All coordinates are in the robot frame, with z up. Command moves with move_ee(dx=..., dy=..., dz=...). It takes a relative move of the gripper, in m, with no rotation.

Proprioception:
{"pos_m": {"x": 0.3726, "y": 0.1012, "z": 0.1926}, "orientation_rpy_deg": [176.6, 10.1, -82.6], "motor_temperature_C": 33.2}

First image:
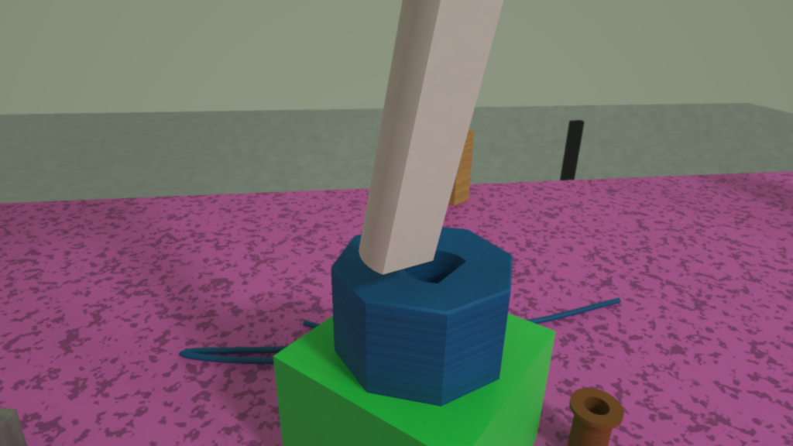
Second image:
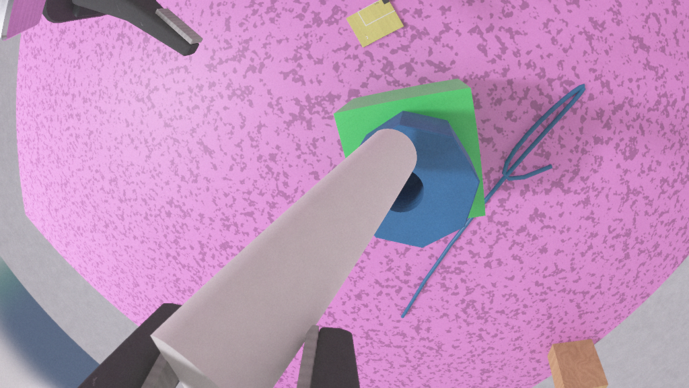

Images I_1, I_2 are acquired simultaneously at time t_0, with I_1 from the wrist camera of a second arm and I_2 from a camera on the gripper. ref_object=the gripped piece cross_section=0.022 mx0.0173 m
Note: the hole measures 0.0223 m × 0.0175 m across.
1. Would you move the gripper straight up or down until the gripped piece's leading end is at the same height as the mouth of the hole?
move_ee(dx=0.0000, dy=0.0000, dz=-0.0131)

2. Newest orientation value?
[176.6, 10.1, -82.6]

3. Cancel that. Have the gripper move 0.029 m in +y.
move_ee(dx=0.0000, dy=0.0290, dz=0.0000)
